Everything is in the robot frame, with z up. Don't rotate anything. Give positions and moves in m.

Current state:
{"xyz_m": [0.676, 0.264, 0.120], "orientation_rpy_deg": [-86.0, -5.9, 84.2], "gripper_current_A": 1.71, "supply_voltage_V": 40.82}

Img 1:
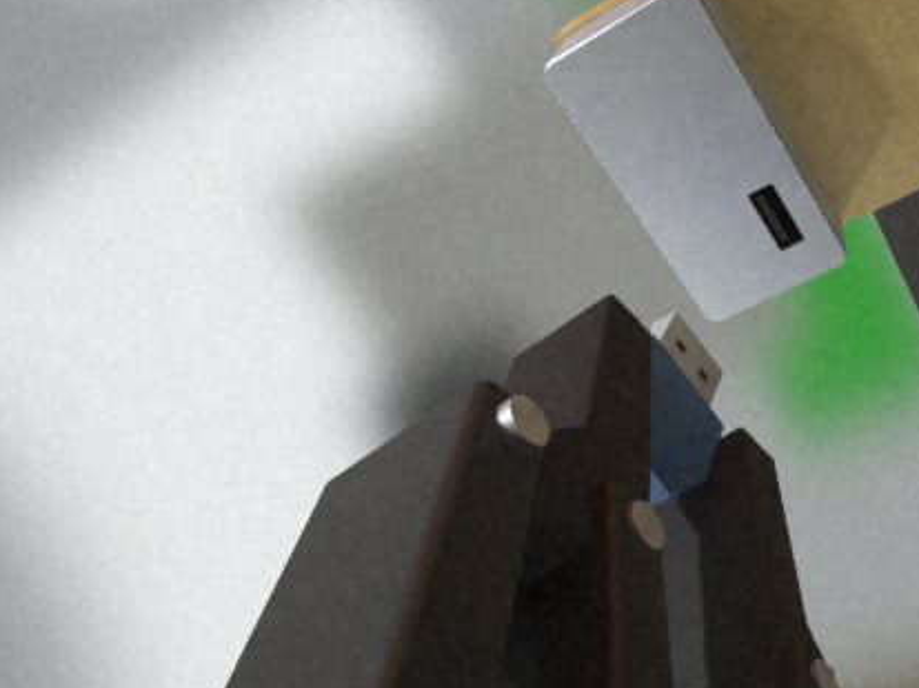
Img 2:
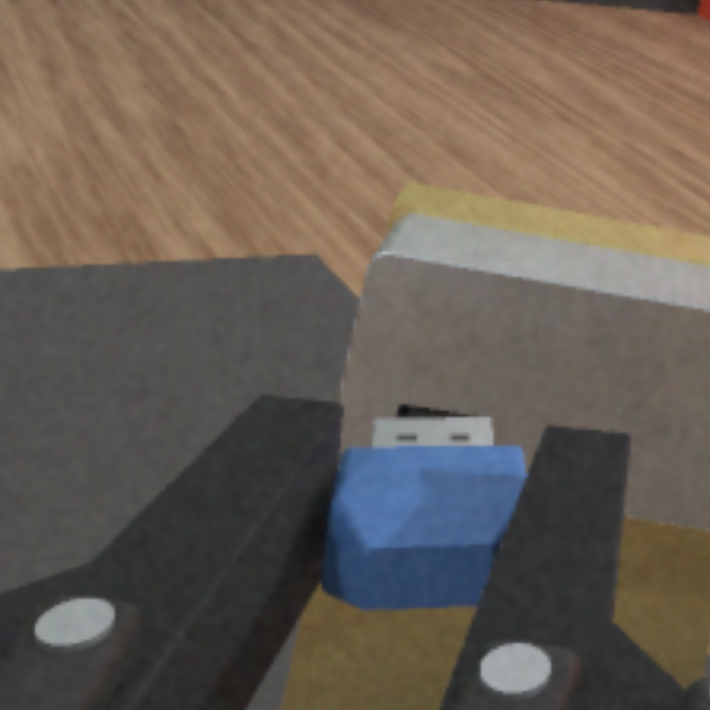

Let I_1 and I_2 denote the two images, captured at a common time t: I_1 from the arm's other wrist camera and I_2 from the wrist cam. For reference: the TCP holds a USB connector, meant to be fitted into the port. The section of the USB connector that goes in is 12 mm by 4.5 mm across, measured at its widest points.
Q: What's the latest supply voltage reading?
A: 40.82 V

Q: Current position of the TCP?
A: [0.676, 0.264, 0.120]
